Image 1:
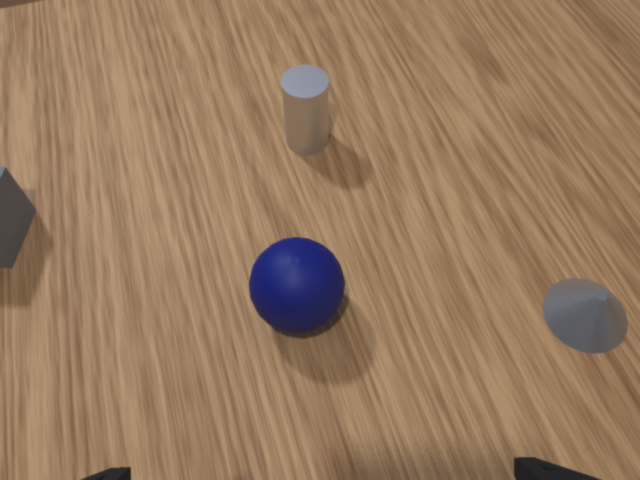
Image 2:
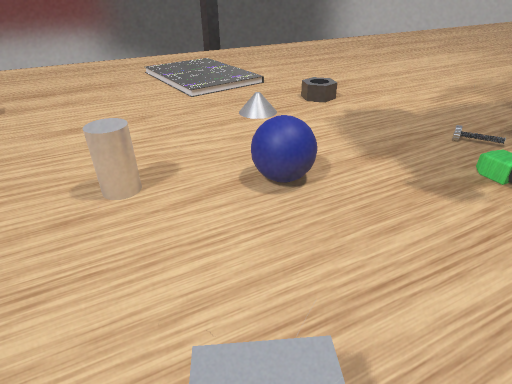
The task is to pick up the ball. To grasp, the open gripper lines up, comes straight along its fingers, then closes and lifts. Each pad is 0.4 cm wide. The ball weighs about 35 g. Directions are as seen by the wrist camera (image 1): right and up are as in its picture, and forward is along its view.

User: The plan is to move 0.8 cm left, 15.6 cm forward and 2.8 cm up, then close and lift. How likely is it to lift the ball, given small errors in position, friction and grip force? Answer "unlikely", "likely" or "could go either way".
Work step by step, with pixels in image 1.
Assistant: Open fingertips: (215, 291) and (392, 287)
Their height above the table: 2.6 cm
Way in: clear.
The fingers overlap it by 2.0 cm from their tips.
Width at the pads: 4.6 cm
Once gripped, the pads press on it about 15° from head-on.
Weight: about 35 g
Center of mass: (297, 285)
The pads can hold that.
Answer: likely

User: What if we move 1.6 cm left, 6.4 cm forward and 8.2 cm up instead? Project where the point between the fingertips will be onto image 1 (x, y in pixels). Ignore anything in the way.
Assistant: (276, 155)

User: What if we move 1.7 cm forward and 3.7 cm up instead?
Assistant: (322, 302)

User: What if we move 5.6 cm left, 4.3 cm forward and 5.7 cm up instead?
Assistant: (137, 227)

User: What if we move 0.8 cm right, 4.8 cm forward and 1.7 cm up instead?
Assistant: (347, 355)

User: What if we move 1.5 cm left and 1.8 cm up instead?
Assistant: (259, 392)

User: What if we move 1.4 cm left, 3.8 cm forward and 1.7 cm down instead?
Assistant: (274, 477)
